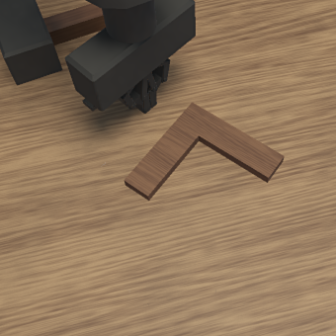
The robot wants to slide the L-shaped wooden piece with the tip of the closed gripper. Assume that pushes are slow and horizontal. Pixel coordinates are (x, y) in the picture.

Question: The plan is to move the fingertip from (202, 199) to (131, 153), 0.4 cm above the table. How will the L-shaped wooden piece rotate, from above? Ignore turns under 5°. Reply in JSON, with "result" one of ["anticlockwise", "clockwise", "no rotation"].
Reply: {"result": "clockwise"}
